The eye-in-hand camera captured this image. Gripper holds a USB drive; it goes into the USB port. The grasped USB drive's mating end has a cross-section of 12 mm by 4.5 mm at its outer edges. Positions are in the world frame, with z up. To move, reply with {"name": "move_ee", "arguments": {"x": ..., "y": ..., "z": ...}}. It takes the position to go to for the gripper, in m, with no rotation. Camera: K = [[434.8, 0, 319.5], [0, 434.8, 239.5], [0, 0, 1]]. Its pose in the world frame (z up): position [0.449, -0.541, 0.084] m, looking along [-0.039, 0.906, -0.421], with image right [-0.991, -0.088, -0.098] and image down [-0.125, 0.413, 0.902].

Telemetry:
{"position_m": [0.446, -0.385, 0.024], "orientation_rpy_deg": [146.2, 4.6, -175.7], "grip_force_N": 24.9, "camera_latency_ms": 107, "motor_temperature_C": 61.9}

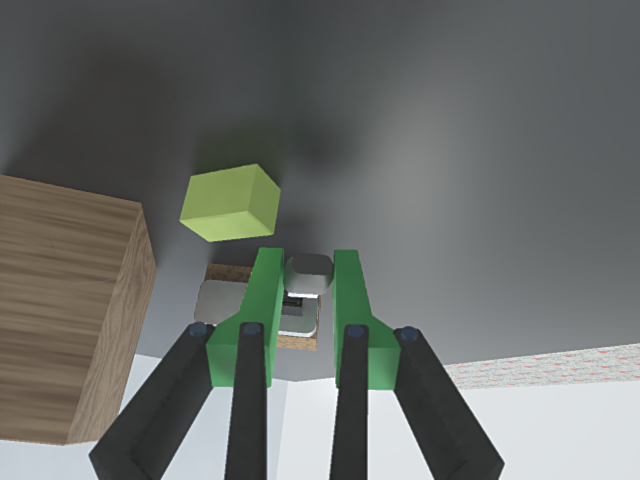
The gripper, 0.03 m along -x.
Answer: {"name": "move_ee", "arguments": {"x": 0.416, "y": -0.385, "z": 0.024}}

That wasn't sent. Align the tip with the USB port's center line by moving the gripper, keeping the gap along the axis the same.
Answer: {"name": "move_ee", "arguments": {"x": 0.455, "y": -0.384, "z": 0.018}}
